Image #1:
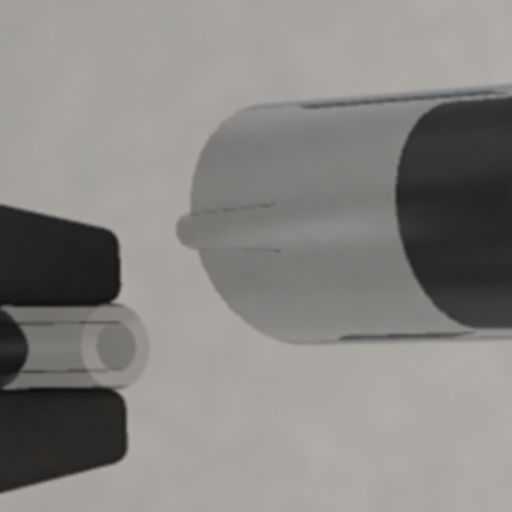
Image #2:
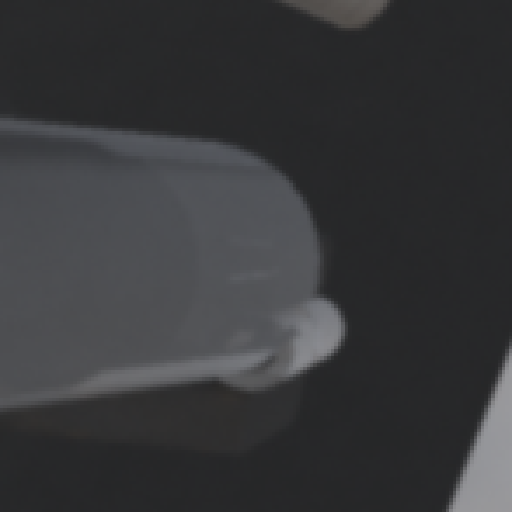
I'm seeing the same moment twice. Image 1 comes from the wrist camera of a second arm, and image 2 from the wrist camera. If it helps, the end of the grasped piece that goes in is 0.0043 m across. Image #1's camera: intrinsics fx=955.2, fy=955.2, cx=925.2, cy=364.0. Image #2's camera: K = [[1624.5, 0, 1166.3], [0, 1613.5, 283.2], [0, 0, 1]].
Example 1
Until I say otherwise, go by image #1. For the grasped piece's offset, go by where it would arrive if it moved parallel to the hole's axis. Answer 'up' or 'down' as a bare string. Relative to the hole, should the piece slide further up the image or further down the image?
down
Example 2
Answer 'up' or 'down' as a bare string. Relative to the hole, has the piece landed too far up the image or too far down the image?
up
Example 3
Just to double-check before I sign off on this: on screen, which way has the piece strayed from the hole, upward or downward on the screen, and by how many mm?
Upward, 10.7 mm
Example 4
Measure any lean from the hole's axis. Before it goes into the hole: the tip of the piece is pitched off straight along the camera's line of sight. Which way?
Away from the lens
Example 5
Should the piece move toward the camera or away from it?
toward
